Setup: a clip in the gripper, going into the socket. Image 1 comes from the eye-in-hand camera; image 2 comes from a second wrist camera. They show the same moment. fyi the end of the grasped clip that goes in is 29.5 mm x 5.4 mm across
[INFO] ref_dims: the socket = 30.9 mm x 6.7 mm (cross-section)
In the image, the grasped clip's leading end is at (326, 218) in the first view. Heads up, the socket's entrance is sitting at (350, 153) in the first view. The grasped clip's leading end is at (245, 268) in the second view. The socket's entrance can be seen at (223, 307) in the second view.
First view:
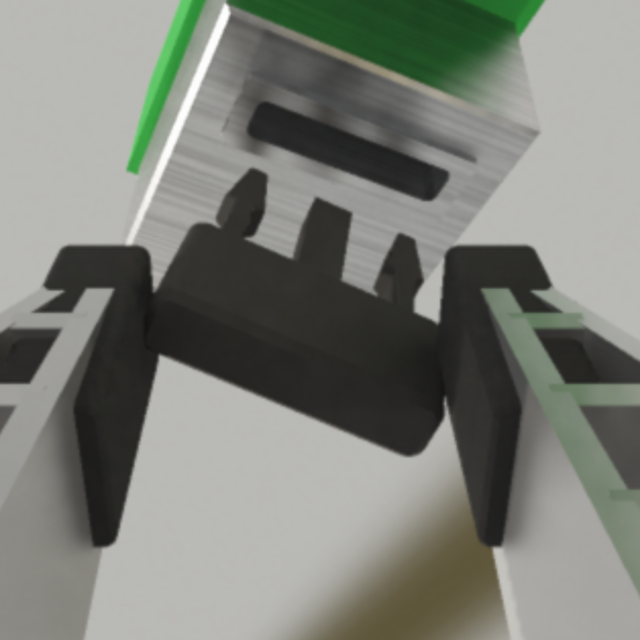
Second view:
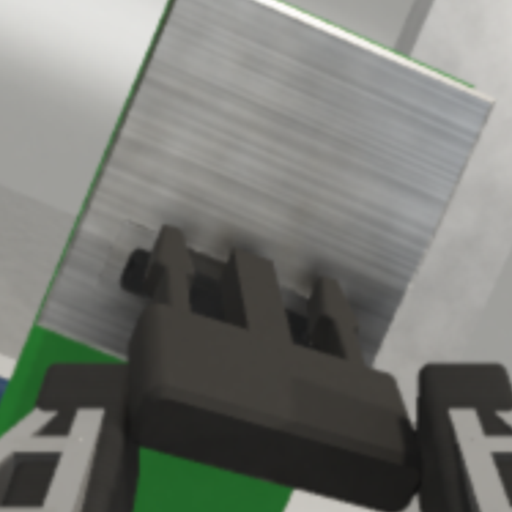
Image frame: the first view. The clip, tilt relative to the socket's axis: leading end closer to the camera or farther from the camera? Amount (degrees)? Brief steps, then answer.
If it were straight, the clip would be seen about 41° from end-on
It's seen about 23° from end-on
Its back end leans 41 - 23 = 18° closer to the camera, so its leading end points farther from the camera
Final answer: farther, 18°

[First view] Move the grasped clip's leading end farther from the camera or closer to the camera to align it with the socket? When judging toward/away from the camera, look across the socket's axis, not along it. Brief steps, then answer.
Leading end at (326, 218), socket at (350, 153)
Gap along the axis ≈ 6.7 mm
Pushed straight in, it lands at (327, 189)
Its miss has a component of 35.7 px farther from the camera
Scale that way ≈ 5.28 px/mm
Offset = 35.7 / 5.28 = 6.8 mm
Final answer: closer

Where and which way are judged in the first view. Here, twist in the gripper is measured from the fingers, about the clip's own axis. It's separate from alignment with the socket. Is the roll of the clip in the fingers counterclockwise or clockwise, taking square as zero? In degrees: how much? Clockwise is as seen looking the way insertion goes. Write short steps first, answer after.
Across its leading end, its midline runs from (243, 181) to (408, 254)
Square in the fingers, that would run from (237, 214) to (418, 222)
So it's rolled about 23° clockwise
Final answer: clockwise, 23°

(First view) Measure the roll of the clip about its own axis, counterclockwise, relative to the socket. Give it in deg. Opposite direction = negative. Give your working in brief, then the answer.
Across its leading end, its midline runs from (243, 181) to (408, 254)
Matched to the socket, that would run from (244, 179) to (407, 256)
So it's rolled about 2° counterclockwise
Final answer: 2

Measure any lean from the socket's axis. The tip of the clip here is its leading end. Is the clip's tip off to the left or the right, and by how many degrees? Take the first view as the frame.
The right, 4°

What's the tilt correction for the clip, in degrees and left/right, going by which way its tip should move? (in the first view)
4° left
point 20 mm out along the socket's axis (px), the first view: (349, 247)
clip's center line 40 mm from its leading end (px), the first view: (295, 360)
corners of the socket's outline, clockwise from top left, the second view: (133, 245), (330, 327), (311, 368), (115, 287)
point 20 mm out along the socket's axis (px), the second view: (223, 337)
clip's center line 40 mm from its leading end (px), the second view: (278, 436)
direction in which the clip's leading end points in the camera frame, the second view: [-0.11, -0.44, 0.89]
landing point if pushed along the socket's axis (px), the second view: (244, 260)

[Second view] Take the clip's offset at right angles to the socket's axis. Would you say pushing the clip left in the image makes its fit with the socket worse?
No

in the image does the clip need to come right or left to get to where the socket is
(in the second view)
left

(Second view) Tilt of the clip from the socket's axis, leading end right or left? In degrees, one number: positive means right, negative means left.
-4

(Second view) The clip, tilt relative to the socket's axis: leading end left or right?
left
